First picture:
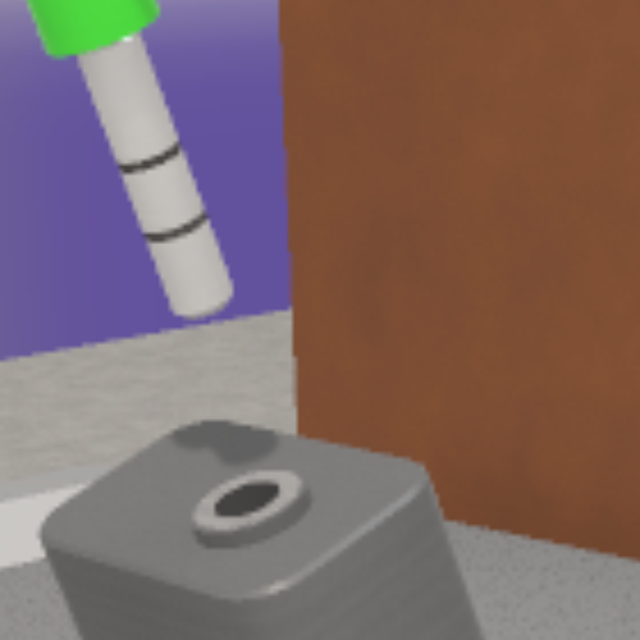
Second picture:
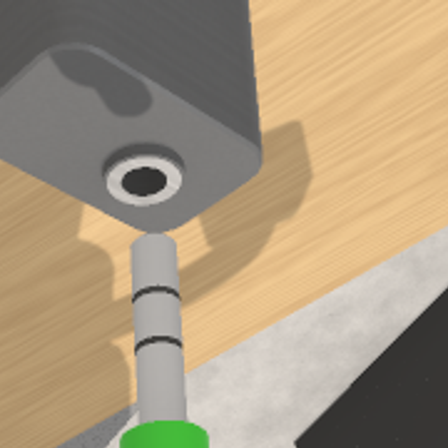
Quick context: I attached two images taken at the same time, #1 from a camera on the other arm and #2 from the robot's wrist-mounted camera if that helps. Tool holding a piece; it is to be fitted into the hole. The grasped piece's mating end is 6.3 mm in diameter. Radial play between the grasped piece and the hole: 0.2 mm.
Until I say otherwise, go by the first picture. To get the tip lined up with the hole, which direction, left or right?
Left

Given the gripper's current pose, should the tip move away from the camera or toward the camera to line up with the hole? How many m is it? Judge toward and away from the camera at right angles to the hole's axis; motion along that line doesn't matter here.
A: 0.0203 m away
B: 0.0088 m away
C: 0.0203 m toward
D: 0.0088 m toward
D

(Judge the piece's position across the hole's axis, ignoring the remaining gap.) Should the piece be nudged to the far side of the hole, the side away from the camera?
No

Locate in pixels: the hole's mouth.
(247, 499)

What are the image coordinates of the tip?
(206, 308)

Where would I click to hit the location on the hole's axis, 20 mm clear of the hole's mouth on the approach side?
(179, 319)

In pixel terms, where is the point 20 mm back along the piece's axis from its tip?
(138, 125)

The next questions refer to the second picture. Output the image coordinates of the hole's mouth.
(144, 181)

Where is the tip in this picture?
(153, 241)

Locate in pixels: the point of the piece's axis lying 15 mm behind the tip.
(158, 338)

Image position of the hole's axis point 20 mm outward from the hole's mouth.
(150, 299)

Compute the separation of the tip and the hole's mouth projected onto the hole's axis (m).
0.0168 m

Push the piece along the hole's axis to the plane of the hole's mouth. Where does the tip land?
(147, 139)

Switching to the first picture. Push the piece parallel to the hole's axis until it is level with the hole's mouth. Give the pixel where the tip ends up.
(260, 455)
